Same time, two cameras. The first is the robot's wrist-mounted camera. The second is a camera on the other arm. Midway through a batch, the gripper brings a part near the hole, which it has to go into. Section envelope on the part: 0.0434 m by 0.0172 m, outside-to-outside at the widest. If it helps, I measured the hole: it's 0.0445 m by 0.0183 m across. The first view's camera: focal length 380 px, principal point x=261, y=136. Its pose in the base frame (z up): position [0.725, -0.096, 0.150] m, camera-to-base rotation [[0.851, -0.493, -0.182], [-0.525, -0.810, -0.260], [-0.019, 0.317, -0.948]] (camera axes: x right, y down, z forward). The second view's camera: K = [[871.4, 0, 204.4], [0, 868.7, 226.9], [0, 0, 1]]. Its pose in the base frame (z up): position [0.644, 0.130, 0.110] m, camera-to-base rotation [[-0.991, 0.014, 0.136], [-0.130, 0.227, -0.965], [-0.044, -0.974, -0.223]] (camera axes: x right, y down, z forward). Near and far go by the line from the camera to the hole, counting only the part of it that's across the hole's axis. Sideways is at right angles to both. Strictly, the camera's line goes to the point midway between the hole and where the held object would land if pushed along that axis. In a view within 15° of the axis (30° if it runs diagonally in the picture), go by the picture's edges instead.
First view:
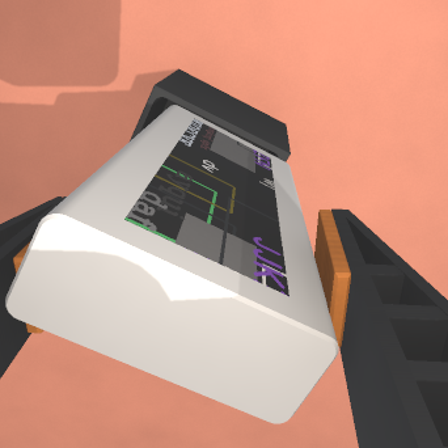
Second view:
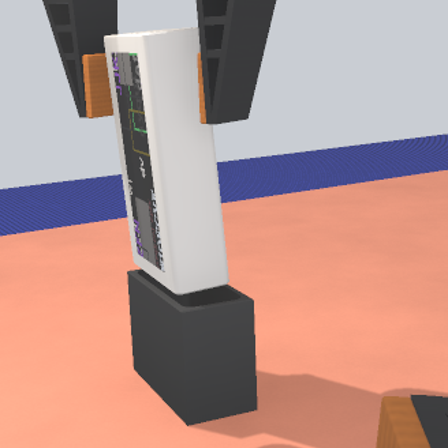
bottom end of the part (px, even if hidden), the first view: x=221, y=157
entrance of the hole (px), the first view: x=209, y=149
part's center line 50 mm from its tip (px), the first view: x=199, y=239
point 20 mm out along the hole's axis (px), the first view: x=198, y=175
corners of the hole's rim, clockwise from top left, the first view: x=157, y=93, x=282, y=156, x=256, y=200, x=135, y=142
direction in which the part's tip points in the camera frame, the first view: [-0.02, -0.26, 0.96]
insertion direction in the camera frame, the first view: [0.02, -0.32, 0.95]
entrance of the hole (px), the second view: x=186, y=283
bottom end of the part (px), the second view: x=178, y=272
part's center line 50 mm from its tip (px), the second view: x=159, y=112
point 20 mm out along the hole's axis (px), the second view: x=183, y=220
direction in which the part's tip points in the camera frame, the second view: [0.11, 0.96, 0.24]
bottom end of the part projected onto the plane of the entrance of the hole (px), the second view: x=179, y=280
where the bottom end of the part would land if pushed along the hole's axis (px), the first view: x=222, y=154

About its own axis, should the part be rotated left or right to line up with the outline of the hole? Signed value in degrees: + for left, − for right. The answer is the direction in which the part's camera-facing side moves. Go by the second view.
-1

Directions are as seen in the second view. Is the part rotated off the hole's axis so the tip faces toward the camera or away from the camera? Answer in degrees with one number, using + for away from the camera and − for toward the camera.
1

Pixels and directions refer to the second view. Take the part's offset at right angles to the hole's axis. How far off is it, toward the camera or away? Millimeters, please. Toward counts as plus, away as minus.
-4.0 mm

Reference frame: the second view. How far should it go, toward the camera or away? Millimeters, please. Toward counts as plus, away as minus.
+4.0 mm

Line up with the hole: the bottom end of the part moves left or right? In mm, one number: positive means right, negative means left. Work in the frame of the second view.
2.1

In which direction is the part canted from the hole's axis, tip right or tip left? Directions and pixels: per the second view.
right

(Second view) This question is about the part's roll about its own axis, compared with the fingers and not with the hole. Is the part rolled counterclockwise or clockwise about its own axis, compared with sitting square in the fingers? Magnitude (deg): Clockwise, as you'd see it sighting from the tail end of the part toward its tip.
clockwise, 27 degrees
